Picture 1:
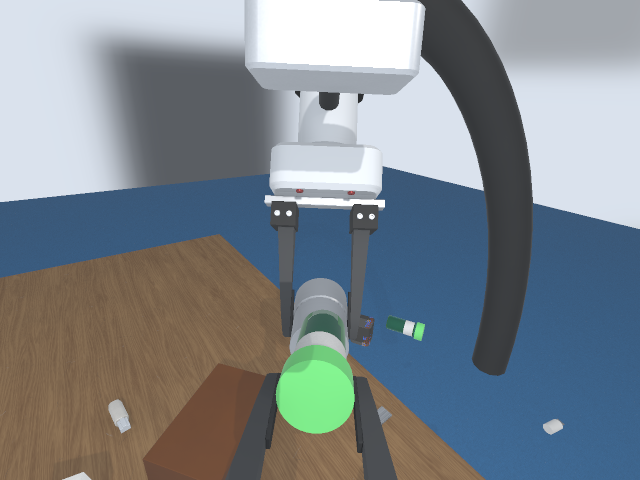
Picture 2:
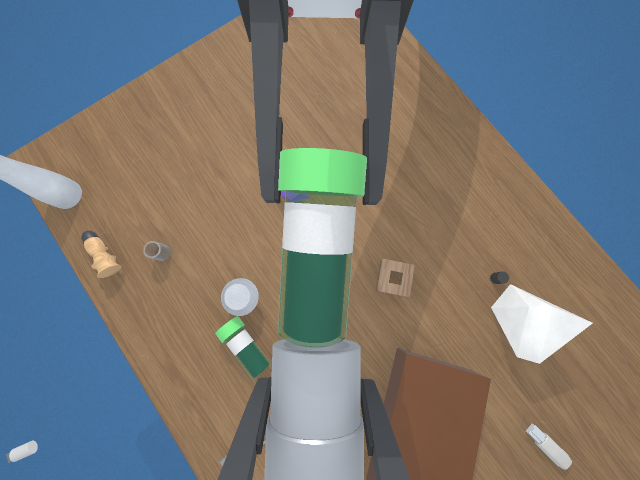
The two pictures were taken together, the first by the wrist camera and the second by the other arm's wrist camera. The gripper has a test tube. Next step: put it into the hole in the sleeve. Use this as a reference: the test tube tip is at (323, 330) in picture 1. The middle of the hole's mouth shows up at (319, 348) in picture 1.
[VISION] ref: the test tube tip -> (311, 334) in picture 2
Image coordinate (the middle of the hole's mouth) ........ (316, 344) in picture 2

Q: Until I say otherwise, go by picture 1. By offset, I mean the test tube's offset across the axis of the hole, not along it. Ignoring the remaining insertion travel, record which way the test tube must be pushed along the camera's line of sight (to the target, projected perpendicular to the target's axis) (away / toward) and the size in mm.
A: Away, 19 mm

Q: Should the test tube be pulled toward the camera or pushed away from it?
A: pushed

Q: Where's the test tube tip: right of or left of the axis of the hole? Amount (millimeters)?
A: right, 2 mm

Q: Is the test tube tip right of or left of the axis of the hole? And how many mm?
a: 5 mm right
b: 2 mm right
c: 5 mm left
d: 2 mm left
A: b

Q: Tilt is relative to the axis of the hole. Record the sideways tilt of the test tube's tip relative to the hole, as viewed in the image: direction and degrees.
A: Right, 3°

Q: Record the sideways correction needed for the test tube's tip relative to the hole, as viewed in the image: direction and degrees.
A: Left, 3°

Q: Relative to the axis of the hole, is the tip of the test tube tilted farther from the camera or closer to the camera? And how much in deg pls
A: farther, 13°

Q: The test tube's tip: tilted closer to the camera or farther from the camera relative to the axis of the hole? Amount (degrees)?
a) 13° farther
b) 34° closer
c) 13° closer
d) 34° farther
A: a
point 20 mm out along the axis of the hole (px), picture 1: (318, 371)
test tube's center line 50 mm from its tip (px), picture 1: (317, 375)
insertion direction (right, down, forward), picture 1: [0.02, -0.35, 0.94]
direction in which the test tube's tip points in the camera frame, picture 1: [0.06, -0.13, 0.99]
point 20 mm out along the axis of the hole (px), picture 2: (317, 297)
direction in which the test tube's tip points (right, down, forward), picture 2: [-0.07, 0.99, 0.10]
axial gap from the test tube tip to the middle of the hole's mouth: 7 mm
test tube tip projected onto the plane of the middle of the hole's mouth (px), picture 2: (311, 353)
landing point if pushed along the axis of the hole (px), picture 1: (323, 323)

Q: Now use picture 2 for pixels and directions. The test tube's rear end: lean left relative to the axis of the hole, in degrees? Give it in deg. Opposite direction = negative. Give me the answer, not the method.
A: -3

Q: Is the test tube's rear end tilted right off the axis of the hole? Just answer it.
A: yes

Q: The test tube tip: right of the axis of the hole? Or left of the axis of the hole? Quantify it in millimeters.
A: left, 2 mm

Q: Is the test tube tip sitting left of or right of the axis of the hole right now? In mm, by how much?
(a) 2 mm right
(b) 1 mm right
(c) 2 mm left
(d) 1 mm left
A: c
